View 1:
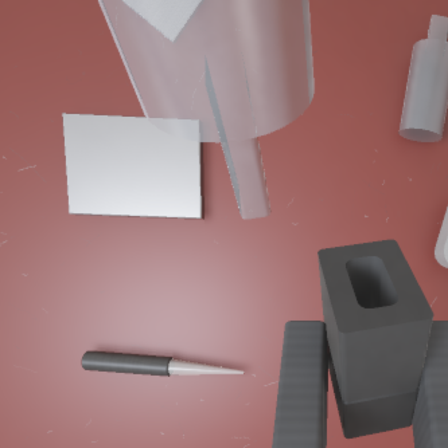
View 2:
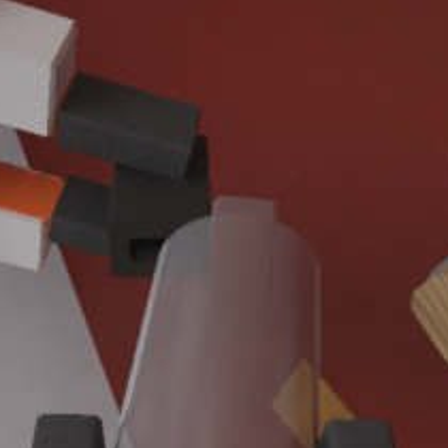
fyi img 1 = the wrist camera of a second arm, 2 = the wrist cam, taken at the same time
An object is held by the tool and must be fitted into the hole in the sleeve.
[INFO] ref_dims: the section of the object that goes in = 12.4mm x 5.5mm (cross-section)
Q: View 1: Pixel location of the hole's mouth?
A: [370, 280]
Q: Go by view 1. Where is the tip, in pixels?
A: [254, 198]
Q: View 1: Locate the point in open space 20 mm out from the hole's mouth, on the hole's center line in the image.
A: [374, 175]
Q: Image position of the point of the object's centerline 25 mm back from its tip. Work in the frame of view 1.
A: [219, 46]
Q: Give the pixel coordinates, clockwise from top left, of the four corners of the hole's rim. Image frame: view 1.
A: [343, 260], [379, 254], [401, 303], [360, 310]
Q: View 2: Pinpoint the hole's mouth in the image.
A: [159, 251]
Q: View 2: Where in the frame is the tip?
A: [245, 209]
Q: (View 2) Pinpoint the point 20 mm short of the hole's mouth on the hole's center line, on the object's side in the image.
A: [157, 312]
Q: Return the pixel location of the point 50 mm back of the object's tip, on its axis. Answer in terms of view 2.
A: [221, 404]
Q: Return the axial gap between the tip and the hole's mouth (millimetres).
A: 9.5 mm
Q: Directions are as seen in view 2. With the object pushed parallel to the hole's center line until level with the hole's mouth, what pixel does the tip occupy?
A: [243, 181]
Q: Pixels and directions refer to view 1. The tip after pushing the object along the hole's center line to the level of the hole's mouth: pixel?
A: [262, 240]
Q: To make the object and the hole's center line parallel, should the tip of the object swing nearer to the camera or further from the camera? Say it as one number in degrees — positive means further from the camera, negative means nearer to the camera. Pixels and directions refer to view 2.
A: -1
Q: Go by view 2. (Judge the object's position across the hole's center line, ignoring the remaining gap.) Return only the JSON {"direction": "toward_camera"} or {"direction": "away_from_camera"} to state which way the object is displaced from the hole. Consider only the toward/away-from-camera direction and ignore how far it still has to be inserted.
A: {"direction": "toward_camera"}
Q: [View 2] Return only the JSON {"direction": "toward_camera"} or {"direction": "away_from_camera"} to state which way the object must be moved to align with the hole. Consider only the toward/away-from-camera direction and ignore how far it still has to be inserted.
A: {"direction": "away_from_camera"}
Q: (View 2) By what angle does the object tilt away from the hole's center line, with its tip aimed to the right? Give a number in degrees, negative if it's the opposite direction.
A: 7
